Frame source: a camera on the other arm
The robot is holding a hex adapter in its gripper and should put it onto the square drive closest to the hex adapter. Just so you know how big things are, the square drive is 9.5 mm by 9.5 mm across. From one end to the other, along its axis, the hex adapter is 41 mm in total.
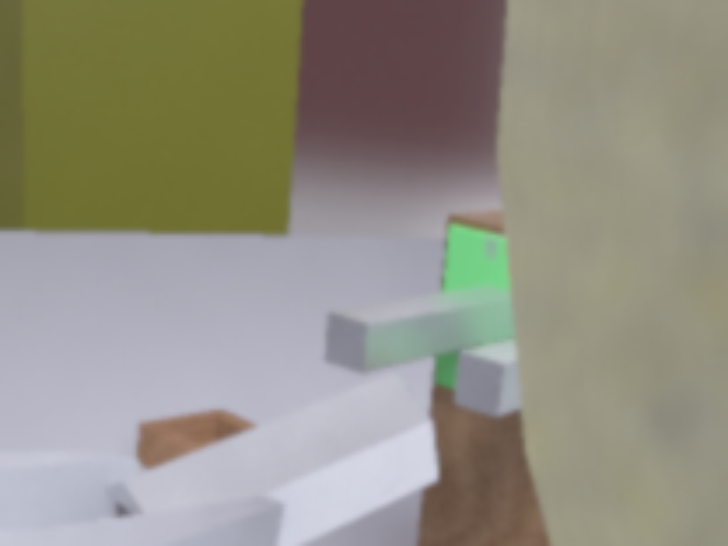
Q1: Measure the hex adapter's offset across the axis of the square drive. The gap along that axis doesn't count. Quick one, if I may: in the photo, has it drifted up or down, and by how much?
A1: Down, 4 mm
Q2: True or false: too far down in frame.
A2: True
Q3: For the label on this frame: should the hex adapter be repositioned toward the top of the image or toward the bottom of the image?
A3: Top
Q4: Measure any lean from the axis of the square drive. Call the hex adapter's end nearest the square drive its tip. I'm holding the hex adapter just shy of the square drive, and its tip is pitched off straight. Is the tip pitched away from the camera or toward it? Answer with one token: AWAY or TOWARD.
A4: TOWARD
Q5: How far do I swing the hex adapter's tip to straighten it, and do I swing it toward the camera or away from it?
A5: 20°, away from the camera
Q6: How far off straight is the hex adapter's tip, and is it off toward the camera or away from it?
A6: 20°, toward the camera
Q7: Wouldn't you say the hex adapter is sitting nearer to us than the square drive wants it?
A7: Yes
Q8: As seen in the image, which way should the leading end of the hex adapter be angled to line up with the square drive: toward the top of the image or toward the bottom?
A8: bottom
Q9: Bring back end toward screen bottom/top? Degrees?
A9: Toward screen top, 6°
